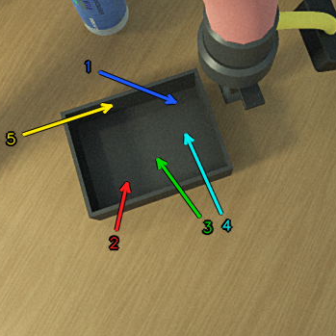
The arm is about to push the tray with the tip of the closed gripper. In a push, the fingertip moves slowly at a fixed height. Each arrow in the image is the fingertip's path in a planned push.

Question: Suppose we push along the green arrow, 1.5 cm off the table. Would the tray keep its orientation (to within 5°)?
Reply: Yes.
